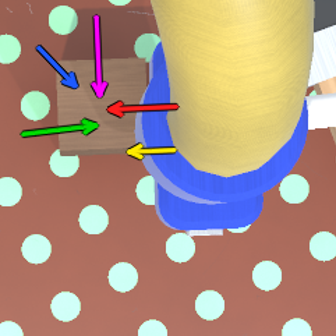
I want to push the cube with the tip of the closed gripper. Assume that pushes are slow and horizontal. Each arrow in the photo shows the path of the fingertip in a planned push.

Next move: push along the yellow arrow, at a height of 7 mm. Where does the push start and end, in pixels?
From [174, 150] to [129, 151]

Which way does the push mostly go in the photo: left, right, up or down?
left

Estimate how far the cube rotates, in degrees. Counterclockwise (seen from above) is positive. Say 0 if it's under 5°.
-8
